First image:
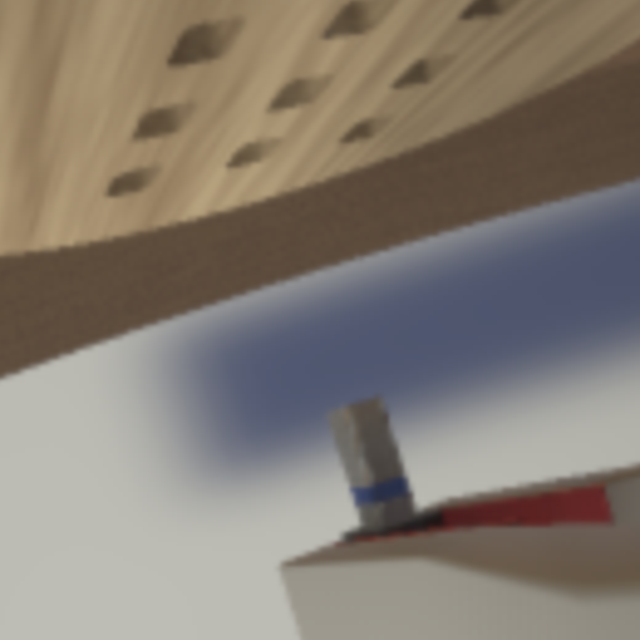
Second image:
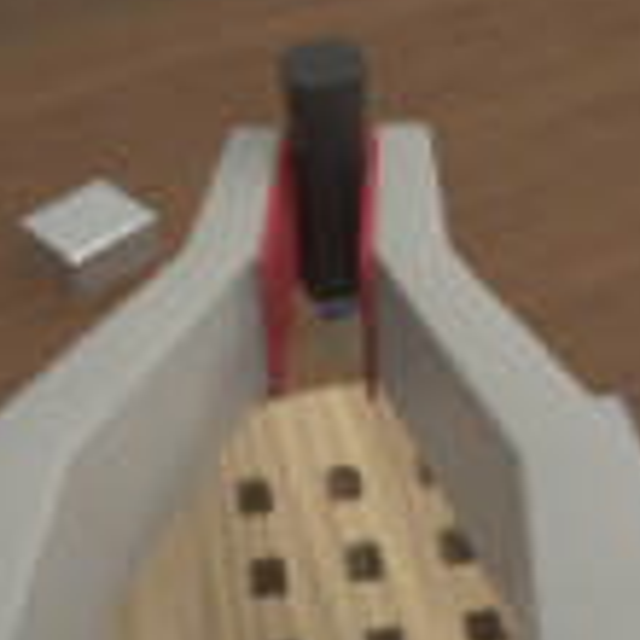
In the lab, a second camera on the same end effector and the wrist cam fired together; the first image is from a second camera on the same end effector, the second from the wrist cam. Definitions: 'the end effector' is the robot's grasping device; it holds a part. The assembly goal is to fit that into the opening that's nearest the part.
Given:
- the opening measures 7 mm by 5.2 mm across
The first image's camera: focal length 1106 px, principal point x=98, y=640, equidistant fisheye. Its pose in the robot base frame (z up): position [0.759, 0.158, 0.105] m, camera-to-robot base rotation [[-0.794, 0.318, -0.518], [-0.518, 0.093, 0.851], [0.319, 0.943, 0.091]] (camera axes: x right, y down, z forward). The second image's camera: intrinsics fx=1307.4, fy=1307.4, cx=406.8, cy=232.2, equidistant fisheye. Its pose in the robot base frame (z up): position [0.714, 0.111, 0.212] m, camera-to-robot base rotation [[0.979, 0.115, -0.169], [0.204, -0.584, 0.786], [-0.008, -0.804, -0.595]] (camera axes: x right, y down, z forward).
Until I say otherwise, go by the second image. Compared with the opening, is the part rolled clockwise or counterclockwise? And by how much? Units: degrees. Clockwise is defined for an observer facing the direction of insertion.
Hard to tell from this view: somewhere between 19° clockwise and 16° counterclockwise. I'd look again from closer, or from another side.
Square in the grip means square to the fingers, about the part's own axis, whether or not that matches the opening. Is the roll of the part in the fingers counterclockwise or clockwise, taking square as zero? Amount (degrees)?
Can't tell exactly from this view: probably between 12° counterclockwise and 46° counterclockwise. I'd look again from closer, or from another side.
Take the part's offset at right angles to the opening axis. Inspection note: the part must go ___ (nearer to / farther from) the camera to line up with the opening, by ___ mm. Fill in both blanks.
Farther from, 2 mm
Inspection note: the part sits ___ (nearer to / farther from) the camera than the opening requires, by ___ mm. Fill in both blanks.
Nearer to, 2 mm
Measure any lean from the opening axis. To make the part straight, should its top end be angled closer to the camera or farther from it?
It should be angled closer to the camera.
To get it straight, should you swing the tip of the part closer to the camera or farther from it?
farther
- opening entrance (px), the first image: x=254, y=152
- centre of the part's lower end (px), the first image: x=353, y=404
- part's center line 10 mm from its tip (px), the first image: x=384, y=502
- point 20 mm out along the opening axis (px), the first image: x=321, y=335
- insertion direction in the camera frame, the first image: [-0.32, -0.94, -0.09]
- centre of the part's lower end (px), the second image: x=340, y=351
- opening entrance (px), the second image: x=343, y=483
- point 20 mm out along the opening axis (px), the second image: x=337, y=381
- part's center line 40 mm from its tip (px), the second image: x=322, y=72
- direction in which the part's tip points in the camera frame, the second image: [0.02, 0.82, 0.57]
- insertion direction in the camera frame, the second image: [0.01, 0.80, 0.59]
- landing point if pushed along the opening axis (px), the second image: x=348, y=495
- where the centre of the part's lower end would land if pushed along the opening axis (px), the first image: x=258, y=144
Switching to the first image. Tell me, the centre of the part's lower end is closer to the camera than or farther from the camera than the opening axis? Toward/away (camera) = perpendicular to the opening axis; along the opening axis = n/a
closer
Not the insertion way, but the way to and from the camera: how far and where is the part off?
2 mm too close to the camera
